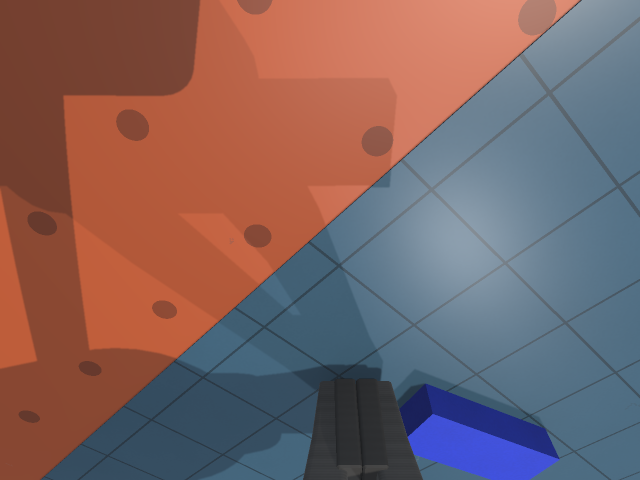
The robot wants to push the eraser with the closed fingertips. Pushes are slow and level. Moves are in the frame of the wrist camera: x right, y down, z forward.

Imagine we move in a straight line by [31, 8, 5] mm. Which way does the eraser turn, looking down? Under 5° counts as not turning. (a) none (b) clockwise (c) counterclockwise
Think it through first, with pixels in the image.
The push goes from [354, 396] to [450, 415].
In the image, it goes mostly right.
The center of mass is at [473, 438].
The push's line passes above the center of mass.
Pushing right, above the center of mass, turns it clockwise.
Answer: b

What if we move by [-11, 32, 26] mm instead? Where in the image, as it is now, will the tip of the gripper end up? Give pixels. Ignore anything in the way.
[318, 457]

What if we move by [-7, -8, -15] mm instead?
[334, 388]

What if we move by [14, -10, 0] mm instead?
[399, 364]
